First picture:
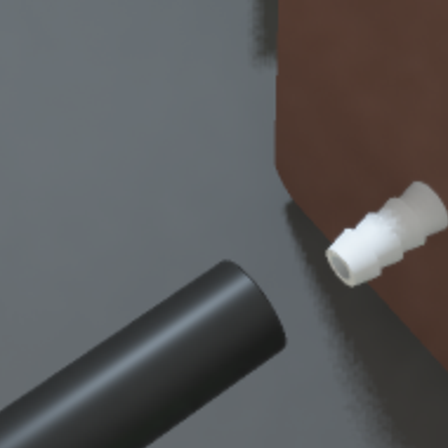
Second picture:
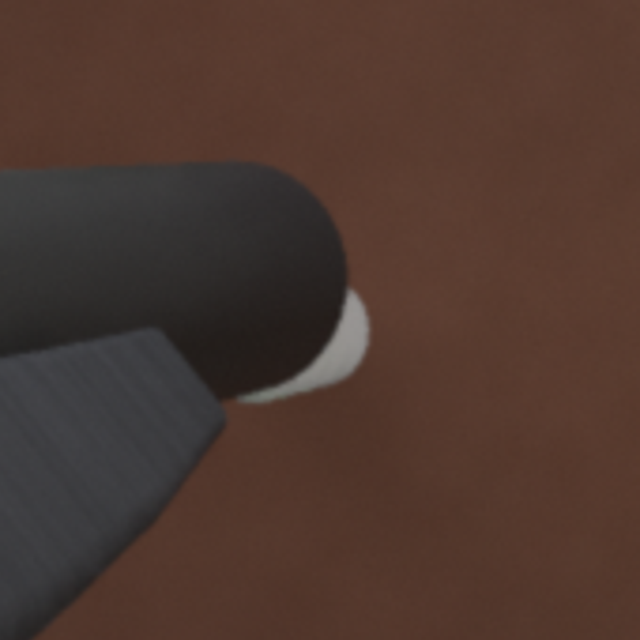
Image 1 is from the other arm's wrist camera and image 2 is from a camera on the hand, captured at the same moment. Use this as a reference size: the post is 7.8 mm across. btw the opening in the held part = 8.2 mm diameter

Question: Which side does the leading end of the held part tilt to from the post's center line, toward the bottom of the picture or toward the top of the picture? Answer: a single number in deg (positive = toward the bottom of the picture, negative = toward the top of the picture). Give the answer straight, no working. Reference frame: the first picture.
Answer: 0
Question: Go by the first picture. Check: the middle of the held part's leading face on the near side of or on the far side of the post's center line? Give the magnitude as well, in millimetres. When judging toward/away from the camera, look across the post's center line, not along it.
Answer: Near side, 8.0 mm
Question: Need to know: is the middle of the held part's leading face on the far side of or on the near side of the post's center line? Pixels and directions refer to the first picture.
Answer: Near side
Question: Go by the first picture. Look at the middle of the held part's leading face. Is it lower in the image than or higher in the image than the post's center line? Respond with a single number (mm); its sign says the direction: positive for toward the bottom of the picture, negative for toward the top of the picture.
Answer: -2.6
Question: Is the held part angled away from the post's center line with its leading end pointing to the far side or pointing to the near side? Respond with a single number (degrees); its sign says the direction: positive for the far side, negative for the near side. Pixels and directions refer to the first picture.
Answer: 0
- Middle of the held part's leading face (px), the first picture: (254, 303)
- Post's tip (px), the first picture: (340, 267)
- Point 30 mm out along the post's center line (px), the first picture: (160, 394)
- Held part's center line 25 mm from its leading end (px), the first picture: (89, 418)
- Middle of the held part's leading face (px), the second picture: (239, 276)
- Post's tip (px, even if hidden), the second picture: (230, 347)
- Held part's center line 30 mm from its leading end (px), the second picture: (19, 309)
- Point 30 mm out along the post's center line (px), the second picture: (30, 390)
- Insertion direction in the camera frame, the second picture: [0.36, 0.00, 0.93]
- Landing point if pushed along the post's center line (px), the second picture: (324, 263)
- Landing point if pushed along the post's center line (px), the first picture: (346, 239)
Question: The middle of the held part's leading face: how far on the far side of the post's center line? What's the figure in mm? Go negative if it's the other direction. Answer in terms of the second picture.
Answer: -7.3
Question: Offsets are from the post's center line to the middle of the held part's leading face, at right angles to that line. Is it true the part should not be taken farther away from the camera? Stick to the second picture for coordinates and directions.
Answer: No
